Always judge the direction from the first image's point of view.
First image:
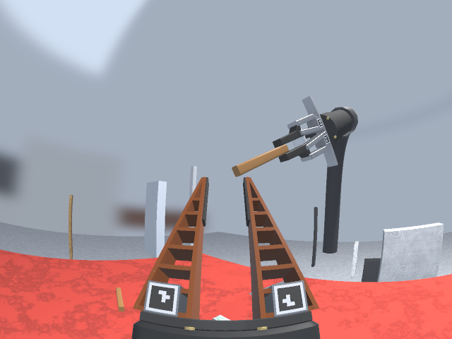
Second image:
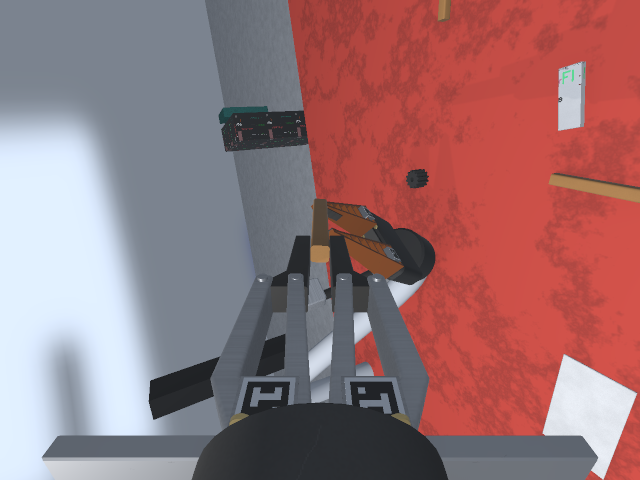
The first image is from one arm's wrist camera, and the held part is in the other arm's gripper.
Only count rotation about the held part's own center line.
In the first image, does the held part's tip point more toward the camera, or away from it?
Toward

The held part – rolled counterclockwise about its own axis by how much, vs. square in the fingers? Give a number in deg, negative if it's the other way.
3
